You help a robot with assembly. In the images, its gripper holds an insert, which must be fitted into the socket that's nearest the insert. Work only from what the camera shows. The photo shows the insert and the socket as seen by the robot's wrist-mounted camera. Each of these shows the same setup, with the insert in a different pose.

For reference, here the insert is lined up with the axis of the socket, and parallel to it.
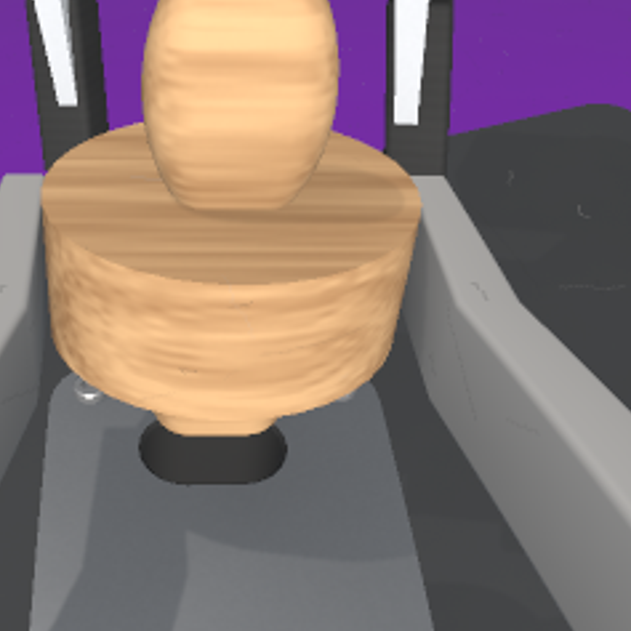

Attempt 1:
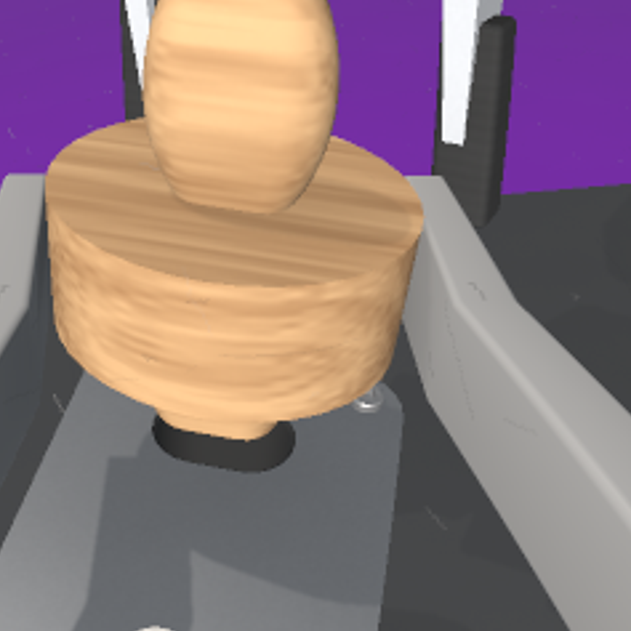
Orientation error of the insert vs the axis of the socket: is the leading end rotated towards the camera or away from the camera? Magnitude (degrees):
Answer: 0°
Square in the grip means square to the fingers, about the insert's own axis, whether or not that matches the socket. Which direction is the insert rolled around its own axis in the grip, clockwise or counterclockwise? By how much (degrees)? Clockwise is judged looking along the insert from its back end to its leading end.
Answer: 15° clockwise
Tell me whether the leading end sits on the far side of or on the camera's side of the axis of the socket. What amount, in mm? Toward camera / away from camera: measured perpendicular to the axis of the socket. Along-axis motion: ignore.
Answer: 4 mm to the camera's side
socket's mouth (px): (223, 432)
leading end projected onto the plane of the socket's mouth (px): (214, 453)

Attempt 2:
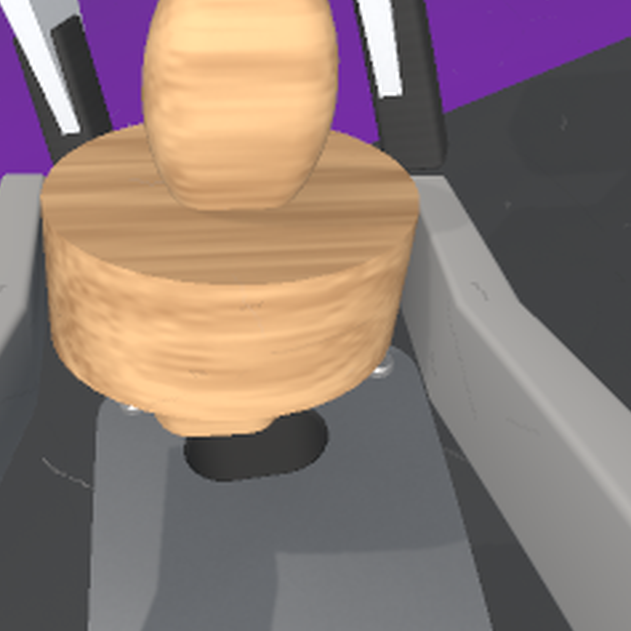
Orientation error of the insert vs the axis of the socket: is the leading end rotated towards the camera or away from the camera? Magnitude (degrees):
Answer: 1° away
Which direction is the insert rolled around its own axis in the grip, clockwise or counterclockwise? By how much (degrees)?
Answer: 4° counterclockwise
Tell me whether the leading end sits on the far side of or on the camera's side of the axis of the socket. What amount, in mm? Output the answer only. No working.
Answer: 2 mm to the camera's side
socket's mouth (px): (255, 440)
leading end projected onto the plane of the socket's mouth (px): (226, 455)

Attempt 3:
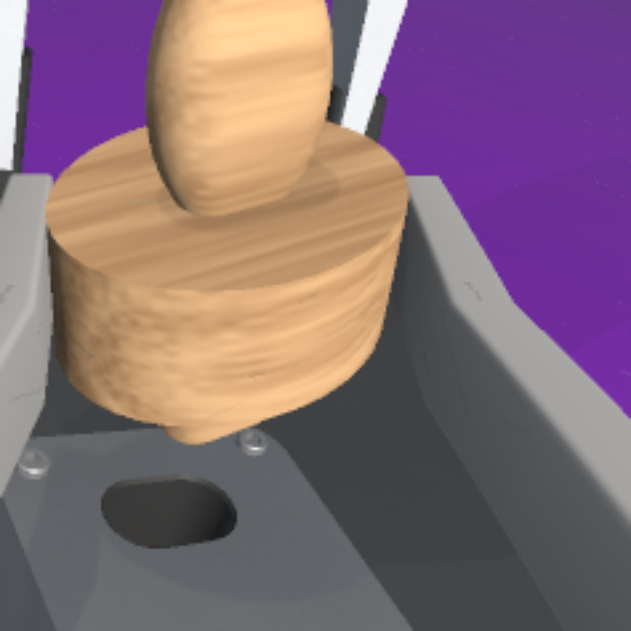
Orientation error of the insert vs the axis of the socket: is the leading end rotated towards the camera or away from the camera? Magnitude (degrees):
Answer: 12° away
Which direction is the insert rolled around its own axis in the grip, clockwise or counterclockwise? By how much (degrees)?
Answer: 25° counterclockwise
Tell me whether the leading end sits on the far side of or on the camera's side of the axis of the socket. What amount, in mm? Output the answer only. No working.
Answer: 3 mm to the far side
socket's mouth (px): (170, 509)
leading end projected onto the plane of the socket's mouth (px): (179, 498)
